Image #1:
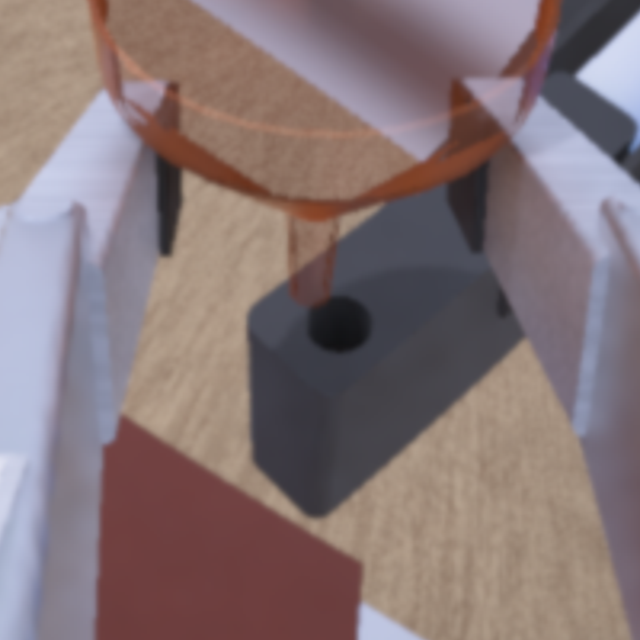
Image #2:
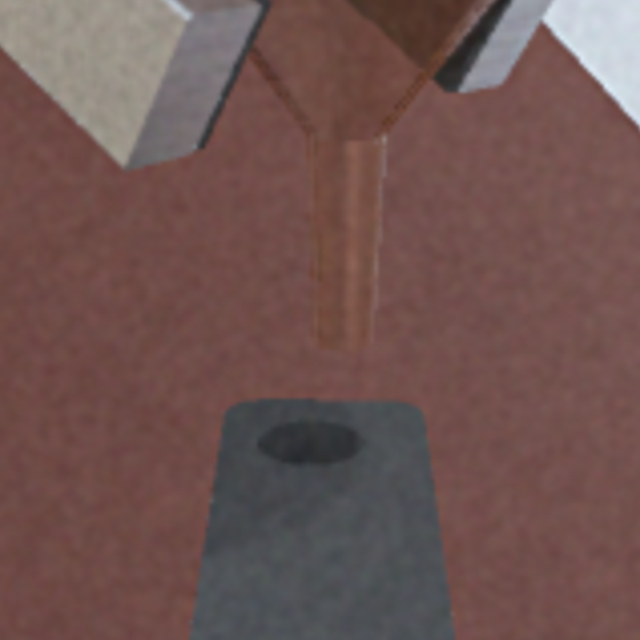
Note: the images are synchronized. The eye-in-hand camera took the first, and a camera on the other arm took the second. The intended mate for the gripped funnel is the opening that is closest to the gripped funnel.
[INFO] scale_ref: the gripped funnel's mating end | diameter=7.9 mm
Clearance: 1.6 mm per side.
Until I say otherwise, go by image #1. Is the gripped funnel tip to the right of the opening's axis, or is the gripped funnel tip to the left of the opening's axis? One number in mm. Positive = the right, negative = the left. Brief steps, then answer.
Tip at [309, 290], opening at [339, 323]
Gap along the axis ≈ 10.0 mm
Pushed straight in, it lands at [307, 325]
Its miss has a component of 30.9 px to the left
Scale that way ≈ 6.13 px/mm
Offset = 30.9 / 6.13 = 5.0 mm
Answer: -5.0
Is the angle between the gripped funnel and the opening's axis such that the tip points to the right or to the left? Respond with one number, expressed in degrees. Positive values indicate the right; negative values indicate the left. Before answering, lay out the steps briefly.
Tip at [309, 290]
50 mm back along its center line: [321, 53]
If it were straight, that would be at [321, 53]
The difference has a component of 0.0 px to the right
At about 8.38 px/mm, that's 0.0 / 8.38 = 0.0 mm
Its tail end leans asin(0.0 / 50) = 0° that way
Answer: 0
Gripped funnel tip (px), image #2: [343, 341]
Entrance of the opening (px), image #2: [311, 442]
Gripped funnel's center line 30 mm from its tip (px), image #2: [347, 58]
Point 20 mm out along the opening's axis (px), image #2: [311, 261]
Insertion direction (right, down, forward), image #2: [-0.01, 0.84, 0.54]
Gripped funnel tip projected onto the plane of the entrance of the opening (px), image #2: [341, 427]
